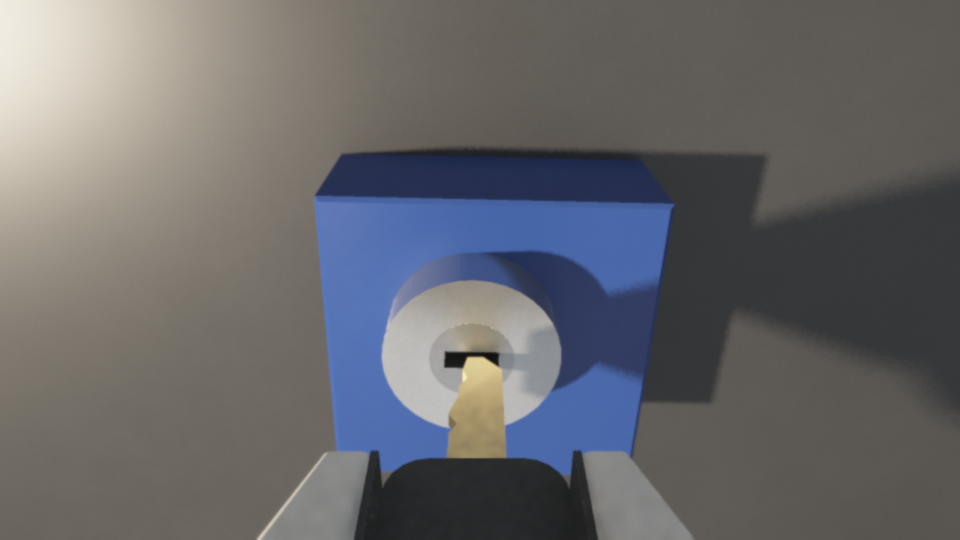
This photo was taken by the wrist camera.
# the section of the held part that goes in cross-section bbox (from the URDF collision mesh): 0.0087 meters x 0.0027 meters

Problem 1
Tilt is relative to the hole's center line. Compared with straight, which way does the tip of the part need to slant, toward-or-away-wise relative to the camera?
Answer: Away from the camera

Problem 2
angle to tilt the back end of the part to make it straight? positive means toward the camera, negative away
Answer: +7.7°

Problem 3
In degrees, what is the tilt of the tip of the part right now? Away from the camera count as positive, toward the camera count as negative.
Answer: -7.7°

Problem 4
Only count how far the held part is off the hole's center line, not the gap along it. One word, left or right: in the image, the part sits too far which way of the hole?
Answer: right
